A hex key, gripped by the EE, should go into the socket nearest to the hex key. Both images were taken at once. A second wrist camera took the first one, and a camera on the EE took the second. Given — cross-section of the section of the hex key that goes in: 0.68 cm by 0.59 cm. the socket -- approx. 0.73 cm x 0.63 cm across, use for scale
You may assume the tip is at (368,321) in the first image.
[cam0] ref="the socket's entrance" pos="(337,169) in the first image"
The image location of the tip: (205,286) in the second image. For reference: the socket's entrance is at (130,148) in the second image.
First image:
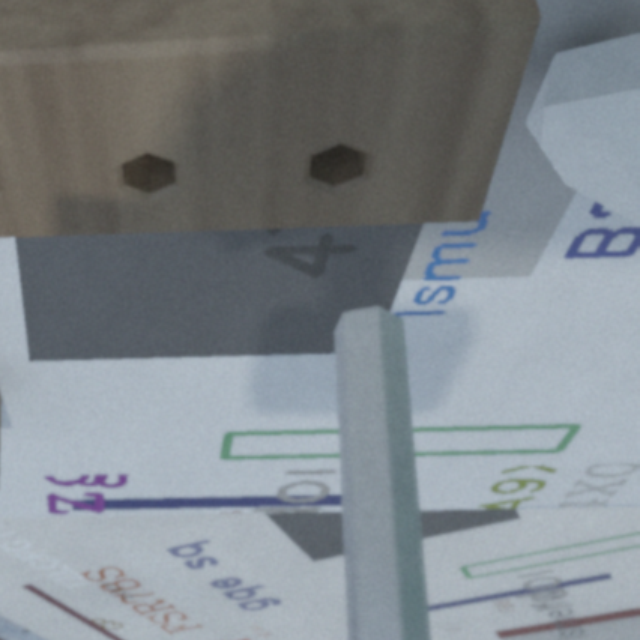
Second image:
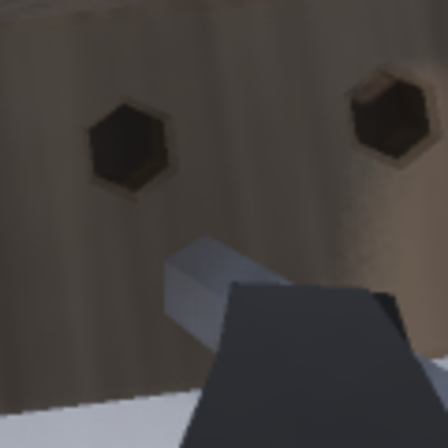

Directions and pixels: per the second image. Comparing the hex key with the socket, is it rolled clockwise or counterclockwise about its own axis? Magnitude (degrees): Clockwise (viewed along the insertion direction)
9 degrees clockwise
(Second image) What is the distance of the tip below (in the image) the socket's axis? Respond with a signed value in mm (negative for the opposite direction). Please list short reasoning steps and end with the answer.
Tip at (205,286), socket at (130,148)
Gap along the axis ≈ 26.0 mm
Pushed straight in, it lands at (136,221)
Its miss has a component of 73.1 px toward the bottom of the picture
Scale that way ≈ 12.57 px/mm
Offset = 73.1 / 12.57 = 5.8 mm
Answer: 5.8
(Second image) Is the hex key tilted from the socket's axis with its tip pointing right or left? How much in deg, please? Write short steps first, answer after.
Tip at (205,286)
10 mm back along its center line: (245,313)
If it were straight, that would be at (240,318)
The difference has a component of 5.9 px right
At about 15.84 px/mm, that's 5.9 / 15.84 = 0.4 mm
Its tail end leans asin(0.4 / 10) = 2° that way, so its tip points left
Answer: 2 degrees left
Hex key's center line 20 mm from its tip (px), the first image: (380,508)
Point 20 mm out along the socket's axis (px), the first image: (353,307)
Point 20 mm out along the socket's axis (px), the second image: (179,184)
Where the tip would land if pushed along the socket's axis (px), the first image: (345,134)
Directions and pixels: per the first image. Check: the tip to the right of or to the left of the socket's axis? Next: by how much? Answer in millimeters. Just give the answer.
1.3 mm right
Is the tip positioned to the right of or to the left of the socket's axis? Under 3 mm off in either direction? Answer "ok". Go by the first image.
ok
